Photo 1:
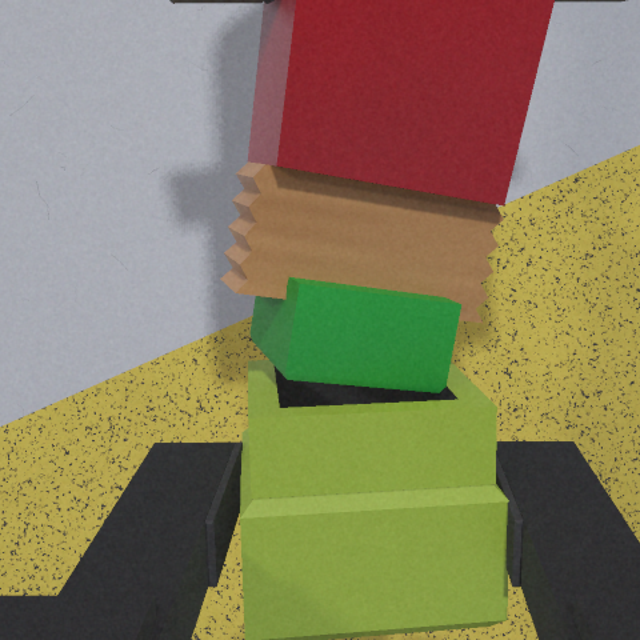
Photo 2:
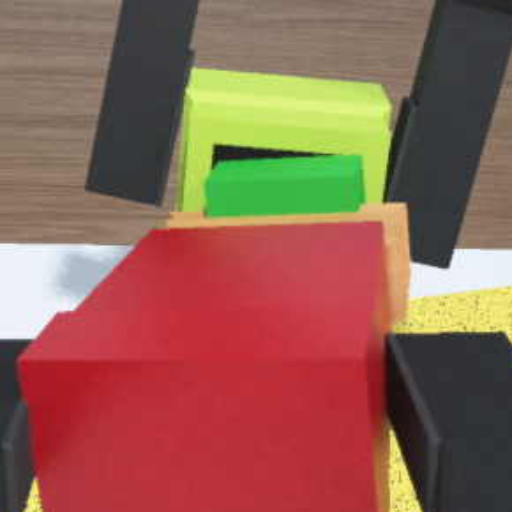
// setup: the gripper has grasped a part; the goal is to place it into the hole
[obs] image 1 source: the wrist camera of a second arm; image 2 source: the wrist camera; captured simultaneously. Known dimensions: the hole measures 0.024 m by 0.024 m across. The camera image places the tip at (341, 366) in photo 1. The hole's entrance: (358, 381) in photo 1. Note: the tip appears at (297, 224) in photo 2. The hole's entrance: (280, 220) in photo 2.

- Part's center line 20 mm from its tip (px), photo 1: (364, 229)
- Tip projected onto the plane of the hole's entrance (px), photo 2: (296, 218)
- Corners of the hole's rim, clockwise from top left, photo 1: (274, 365), (422, 359), (458, 399), (279, 408)

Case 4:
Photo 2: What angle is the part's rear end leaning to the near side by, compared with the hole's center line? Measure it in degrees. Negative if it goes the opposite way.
2

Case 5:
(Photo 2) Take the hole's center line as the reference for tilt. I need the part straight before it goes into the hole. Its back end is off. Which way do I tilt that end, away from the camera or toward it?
Away from the camera.
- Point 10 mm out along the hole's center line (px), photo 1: (357, 313)

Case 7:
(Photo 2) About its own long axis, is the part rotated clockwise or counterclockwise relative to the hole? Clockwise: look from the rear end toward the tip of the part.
Counterclockwise

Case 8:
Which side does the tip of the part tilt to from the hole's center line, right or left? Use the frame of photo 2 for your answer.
Right

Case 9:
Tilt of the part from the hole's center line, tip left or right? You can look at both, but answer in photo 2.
Right
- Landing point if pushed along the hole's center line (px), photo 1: (341, 382)

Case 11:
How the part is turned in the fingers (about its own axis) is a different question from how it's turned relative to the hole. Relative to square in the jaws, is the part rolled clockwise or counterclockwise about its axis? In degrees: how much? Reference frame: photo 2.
5 degrees counterclockwise

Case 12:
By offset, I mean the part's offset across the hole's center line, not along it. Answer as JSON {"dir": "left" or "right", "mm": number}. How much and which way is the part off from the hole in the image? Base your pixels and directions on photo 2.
{"dir": "right", "mm": 2.6}

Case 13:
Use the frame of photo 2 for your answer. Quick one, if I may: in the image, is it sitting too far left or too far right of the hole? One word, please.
right
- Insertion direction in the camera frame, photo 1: [0.01, 0.98, 0.18]
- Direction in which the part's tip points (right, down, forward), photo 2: [0.23, -0.26, 0.94]
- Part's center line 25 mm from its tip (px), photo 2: (272, 282)

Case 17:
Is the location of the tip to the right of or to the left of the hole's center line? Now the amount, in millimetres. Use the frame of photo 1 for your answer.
2.5 mm left

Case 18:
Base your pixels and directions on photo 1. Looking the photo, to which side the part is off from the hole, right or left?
Left
